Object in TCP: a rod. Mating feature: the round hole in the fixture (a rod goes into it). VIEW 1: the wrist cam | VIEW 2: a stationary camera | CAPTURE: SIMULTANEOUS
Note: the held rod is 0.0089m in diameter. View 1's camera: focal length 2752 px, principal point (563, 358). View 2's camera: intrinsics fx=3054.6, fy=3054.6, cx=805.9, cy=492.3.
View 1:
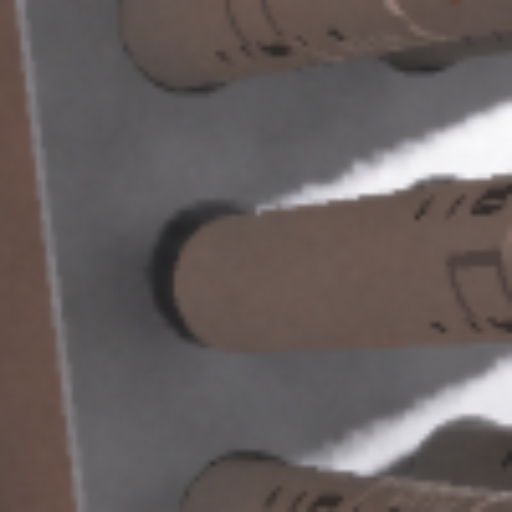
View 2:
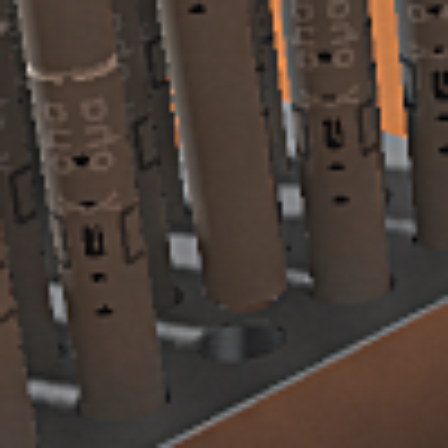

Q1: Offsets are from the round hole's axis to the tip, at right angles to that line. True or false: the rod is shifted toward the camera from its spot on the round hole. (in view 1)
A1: True

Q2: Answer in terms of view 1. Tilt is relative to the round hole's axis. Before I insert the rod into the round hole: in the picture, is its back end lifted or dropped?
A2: Lifted

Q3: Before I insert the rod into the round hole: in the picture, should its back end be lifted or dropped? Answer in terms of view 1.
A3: Dropped

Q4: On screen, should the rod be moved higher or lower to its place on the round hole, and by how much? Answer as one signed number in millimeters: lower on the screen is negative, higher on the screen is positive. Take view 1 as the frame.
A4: +1 mm

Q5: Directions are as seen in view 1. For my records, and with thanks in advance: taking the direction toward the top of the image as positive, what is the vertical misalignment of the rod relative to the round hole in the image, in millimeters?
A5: -1 mm
